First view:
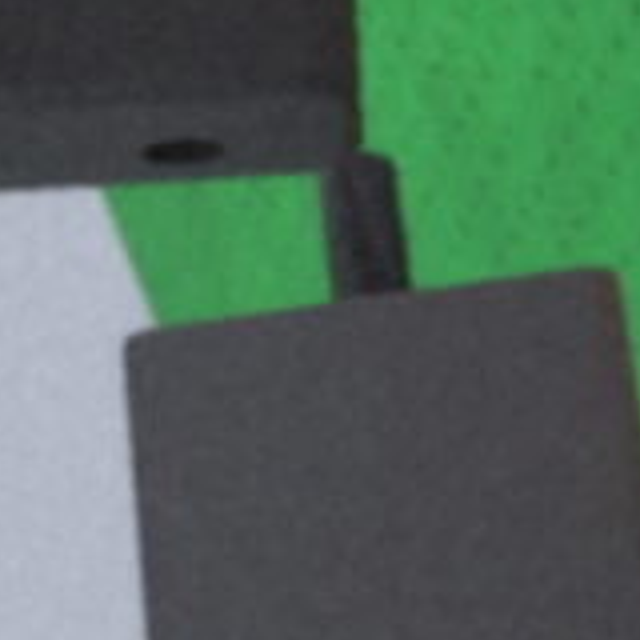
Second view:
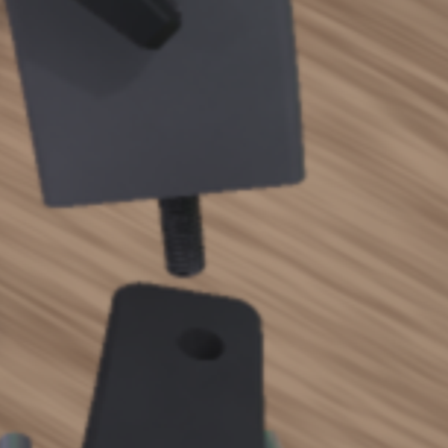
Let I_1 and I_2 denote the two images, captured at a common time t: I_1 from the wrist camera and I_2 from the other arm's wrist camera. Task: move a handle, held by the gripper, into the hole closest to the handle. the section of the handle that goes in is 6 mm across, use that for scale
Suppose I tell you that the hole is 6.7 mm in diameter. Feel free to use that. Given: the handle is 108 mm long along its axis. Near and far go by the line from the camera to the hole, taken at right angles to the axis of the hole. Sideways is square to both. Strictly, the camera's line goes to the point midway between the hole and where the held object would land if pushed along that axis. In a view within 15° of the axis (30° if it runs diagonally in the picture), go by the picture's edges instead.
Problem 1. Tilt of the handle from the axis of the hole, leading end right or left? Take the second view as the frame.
right

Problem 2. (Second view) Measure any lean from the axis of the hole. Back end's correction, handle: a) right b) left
a
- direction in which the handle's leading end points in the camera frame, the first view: [-0.07, -0.89, 0.46]

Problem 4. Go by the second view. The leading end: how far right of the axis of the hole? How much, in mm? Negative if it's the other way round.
-4.6

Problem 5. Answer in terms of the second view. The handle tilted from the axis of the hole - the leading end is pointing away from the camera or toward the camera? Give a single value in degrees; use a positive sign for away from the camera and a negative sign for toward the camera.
-1.9
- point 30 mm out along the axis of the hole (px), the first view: (201, 554)
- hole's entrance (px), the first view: (185, 152)
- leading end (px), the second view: (185, 267)
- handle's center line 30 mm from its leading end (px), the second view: (162, 68)
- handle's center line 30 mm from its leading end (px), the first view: (404, 550)
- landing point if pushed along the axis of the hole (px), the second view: (181, 285)

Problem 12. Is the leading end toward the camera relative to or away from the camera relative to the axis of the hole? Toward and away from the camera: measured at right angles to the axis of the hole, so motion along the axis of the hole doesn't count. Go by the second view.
away

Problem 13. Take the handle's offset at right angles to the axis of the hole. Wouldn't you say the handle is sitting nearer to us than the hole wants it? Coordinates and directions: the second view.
No
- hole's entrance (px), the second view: (200, 344)
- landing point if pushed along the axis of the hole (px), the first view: (354, 128)
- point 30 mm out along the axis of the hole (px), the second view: (248, 146)
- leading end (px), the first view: (356, 170)
